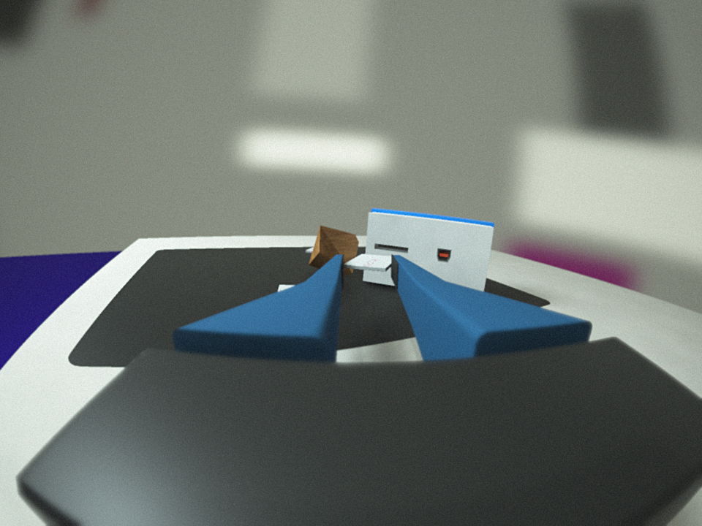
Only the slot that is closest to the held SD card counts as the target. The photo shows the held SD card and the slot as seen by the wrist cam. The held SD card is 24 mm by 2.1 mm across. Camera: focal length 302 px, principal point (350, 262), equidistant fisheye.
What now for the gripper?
Roll the held SD card 4.0° clockwise, as seen from its back end. Then push it straight in.
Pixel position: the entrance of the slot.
(391, 248)
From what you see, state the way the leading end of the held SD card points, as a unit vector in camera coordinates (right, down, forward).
[0.35, -0.20, 0.91]
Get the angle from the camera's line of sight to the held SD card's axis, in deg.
18.7
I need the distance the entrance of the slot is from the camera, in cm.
22.9 cm
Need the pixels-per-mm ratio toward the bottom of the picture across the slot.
1.3
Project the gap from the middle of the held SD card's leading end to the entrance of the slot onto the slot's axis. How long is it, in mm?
Unclear from nearly end-on: probably 21 to 45 mm. A side view would settle it.
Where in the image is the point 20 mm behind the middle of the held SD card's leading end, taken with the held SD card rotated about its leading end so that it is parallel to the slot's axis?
(371, 262)
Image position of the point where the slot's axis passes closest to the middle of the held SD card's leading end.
(379, 256)
